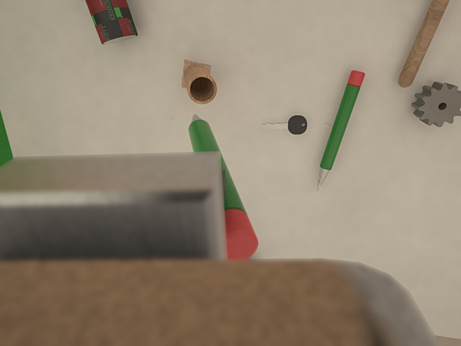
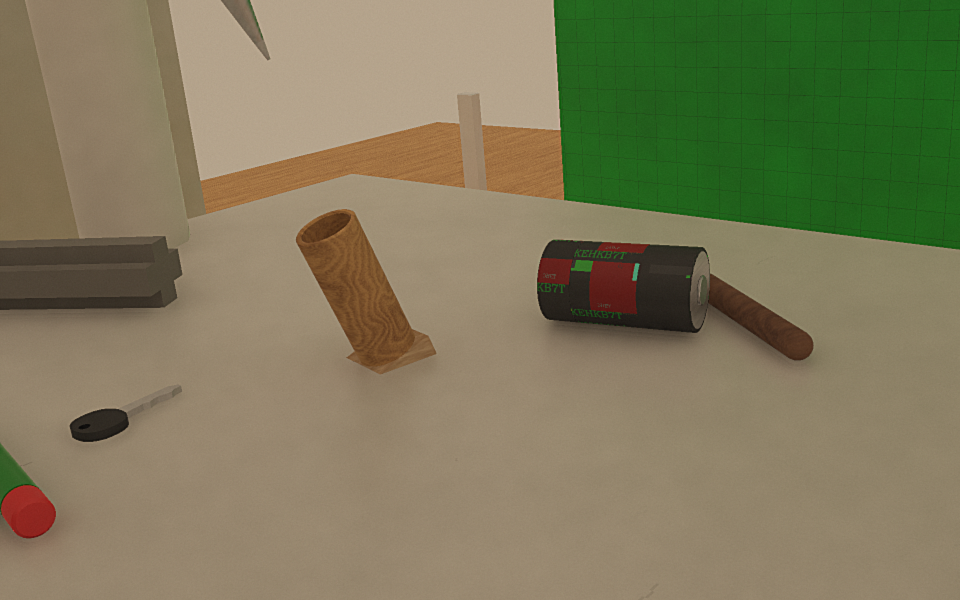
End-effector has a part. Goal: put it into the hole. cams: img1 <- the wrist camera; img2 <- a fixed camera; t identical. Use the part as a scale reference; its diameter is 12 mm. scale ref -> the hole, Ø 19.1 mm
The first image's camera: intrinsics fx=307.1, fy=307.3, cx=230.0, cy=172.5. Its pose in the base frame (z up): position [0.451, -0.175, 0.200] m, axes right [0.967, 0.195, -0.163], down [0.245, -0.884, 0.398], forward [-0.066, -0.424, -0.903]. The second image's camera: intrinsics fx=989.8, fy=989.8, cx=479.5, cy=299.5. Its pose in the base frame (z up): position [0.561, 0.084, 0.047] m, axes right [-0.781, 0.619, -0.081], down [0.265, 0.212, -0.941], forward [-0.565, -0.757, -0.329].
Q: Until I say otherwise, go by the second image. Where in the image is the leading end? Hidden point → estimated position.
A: [268, 59]
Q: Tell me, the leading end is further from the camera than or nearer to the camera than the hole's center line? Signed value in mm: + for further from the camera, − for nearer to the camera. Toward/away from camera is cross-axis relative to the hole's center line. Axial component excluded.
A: 7.1
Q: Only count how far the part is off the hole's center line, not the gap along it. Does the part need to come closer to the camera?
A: Yes.
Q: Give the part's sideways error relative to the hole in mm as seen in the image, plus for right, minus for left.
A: +8.6 mm
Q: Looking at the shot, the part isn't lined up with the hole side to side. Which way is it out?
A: Right
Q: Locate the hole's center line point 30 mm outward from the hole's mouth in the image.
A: [287, 154]
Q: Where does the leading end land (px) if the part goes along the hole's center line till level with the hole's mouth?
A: [343, 209]
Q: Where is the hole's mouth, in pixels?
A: [325, 226]
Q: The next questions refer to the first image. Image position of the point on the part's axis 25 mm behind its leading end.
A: [199, 128]
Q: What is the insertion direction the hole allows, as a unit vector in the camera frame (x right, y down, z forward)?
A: [-0.18, -0.46, 0.87]
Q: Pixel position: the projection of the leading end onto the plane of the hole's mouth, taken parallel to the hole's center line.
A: [188, 91]
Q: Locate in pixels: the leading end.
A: [194, 113]
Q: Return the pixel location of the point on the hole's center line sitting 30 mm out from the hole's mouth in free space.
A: [206, 99]
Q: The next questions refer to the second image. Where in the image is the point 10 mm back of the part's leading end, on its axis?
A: [254, 32]
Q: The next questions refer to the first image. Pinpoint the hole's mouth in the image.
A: [202, 89]
